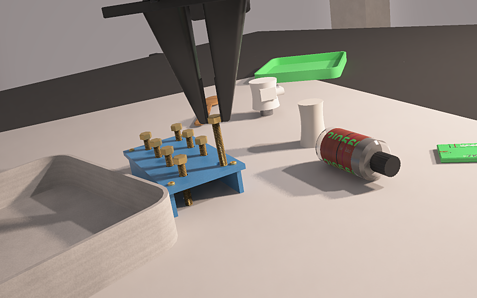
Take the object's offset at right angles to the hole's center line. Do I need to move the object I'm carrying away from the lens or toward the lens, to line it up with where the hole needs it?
I need to move it away from the lens.
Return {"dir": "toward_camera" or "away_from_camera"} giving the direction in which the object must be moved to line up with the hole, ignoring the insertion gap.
{"dir": "away_from_camera"}
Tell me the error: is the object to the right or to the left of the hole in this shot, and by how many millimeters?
To the right, 3 millimeters
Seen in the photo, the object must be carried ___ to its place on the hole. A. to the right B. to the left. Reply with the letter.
B
